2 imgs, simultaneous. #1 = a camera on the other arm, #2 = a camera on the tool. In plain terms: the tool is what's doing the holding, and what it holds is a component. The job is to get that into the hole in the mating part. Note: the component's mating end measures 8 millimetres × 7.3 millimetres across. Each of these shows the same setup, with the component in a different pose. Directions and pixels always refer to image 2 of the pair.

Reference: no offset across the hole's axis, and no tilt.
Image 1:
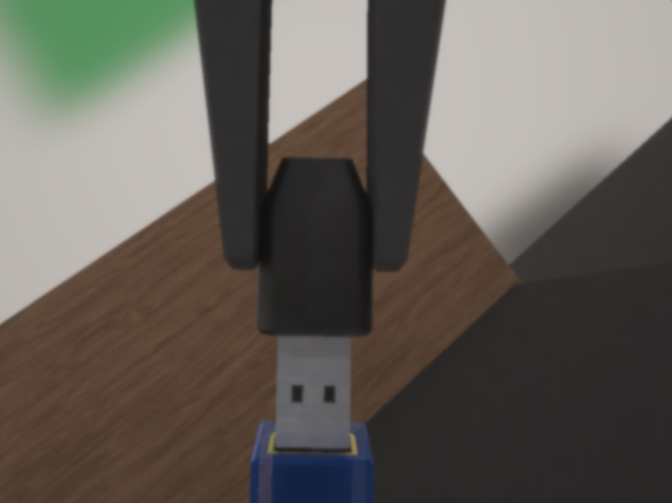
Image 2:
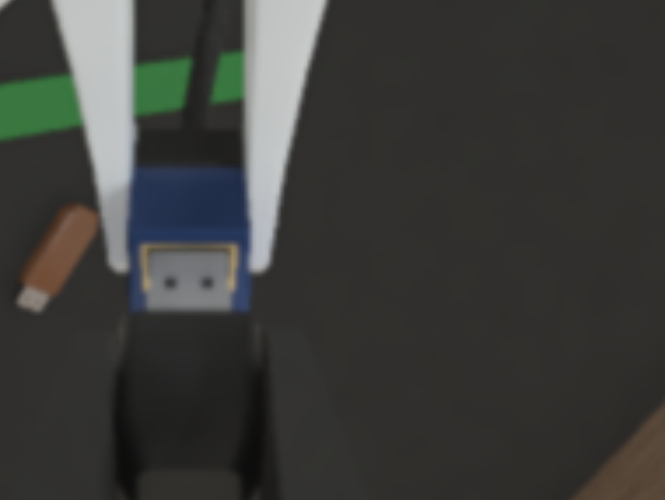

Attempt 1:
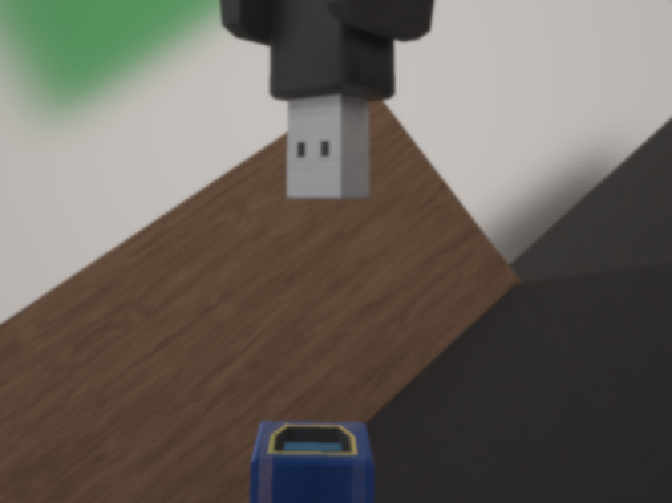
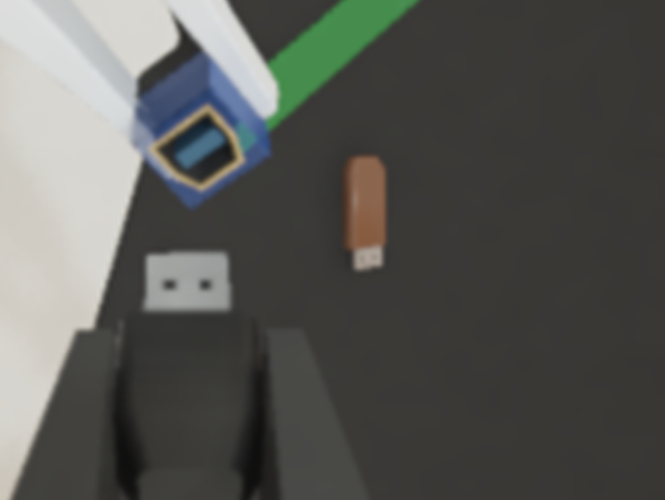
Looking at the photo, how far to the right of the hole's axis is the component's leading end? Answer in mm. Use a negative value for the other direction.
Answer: -1.5
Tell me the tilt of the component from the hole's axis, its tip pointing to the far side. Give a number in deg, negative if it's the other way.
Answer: 0.5
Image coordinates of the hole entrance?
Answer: (200, 151)
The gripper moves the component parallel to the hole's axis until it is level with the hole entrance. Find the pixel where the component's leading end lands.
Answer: (188, 159)
